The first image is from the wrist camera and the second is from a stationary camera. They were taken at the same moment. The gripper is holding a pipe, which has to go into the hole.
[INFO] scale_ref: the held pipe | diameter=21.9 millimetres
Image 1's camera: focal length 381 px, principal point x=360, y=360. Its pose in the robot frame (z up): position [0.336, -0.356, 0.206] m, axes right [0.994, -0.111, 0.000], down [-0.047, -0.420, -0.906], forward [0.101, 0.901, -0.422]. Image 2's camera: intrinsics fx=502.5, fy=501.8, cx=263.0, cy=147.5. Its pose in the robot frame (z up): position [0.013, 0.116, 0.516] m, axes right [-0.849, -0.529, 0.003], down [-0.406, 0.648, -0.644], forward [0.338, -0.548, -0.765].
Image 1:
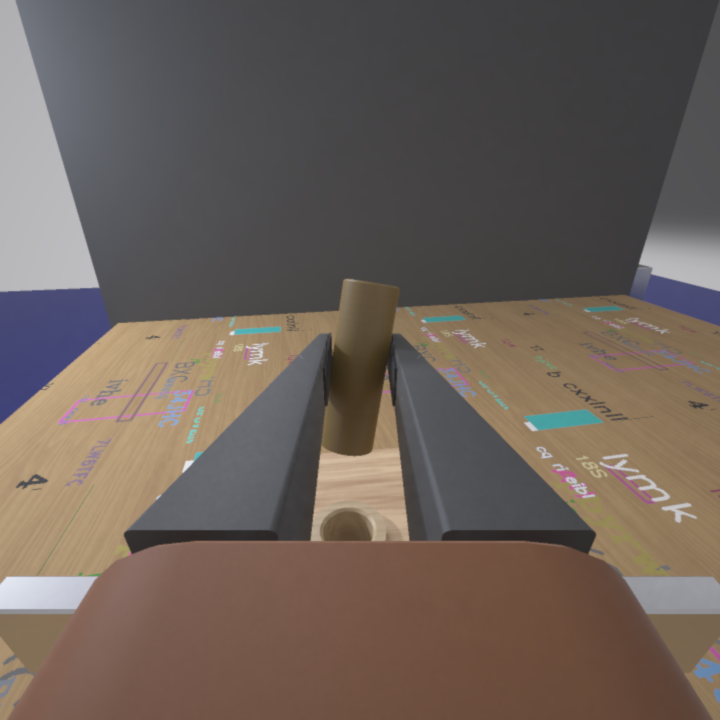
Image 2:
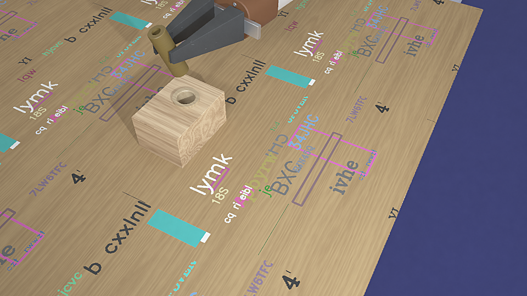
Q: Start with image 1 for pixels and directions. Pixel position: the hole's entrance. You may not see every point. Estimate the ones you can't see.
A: x=348, y=529

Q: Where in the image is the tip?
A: x=346, y=444

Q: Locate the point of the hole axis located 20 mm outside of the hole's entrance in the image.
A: x=347, y=496

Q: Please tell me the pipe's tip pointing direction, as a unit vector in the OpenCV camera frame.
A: [-0.15, 0.97, 0.17]

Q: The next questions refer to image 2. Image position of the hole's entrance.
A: x=185, y=97

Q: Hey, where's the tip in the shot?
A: x=180, y=70

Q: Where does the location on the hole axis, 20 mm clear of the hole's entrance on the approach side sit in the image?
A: x=184, y=85

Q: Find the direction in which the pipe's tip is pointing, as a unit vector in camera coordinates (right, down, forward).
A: [0.27, 0.53, 0.80]

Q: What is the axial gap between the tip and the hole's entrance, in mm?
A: 46.4

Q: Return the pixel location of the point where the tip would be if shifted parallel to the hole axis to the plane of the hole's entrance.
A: x=184, y=97

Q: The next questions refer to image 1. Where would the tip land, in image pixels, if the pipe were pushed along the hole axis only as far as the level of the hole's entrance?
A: x=348, y=525

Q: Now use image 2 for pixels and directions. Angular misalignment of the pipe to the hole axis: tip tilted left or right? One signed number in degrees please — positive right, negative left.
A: +17

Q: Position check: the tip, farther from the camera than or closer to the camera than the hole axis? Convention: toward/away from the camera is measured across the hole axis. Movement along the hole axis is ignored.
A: Closer

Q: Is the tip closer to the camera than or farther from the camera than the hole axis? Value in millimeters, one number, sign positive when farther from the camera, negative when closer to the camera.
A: -1.4

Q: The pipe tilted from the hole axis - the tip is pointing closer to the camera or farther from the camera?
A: Farther

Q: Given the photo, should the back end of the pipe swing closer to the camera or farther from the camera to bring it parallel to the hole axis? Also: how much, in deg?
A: 3° farther

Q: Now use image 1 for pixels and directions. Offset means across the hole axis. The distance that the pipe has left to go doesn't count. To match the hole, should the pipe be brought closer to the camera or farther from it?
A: Closer
